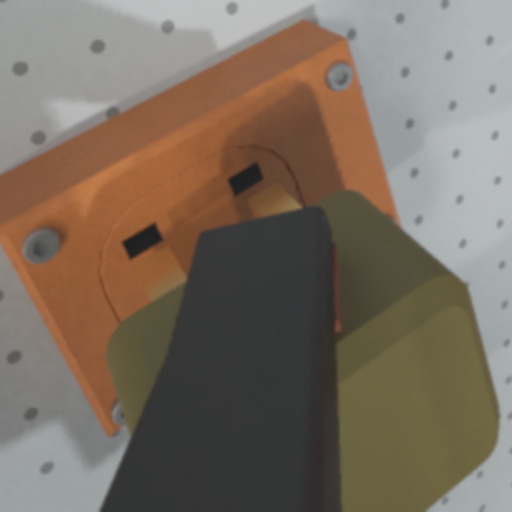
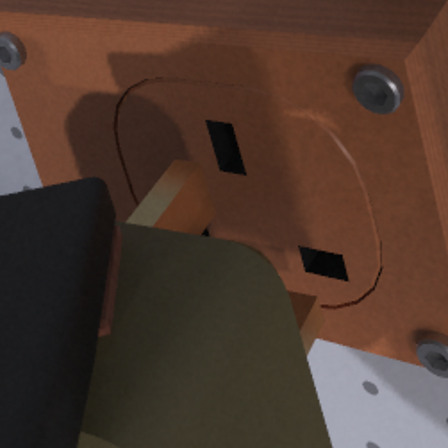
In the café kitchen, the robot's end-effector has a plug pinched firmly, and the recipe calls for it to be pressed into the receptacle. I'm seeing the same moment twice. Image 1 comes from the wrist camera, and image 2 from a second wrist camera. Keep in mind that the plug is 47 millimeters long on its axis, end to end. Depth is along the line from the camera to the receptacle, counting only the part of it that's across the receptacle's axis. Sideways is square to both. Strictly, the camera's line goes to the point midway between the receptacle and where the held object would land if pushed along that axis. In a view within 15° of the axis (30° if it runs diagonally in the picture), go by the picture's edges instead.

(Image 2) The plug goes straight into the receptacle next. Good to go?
No. Swing the plug's tail end 2 degrees left, pivoting on its tip. Then guide it straight in.
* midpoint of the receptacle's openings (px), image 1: [212, 247]
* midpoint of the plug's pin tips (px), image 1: [228, 269]
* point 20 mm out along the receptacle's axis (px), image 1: [257, 305]
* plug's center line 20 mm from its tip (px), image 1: [273, 337]
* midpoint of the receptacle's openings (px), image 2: [238, 192]
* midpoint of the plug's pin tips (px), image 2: [211, 230]
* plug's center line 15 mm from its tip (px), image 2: [155, 312]
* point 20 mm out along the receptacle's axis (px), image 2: [162, 293]
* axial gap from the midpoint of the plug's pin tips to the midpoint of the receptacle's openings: 7.9 mm
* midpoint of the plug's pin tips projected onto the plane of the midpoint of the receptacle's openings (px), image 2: [239, 193]
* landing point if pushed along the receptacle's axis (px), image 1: [211, 248]
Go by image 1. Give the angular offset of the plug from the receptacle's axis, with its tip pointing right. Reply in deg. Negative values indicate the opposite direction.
3
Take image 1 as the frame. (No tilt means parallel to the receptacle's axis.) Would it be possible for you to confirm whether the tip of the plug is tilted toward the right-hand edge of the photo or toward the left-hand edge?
It is tilted toward the right-hand edge.
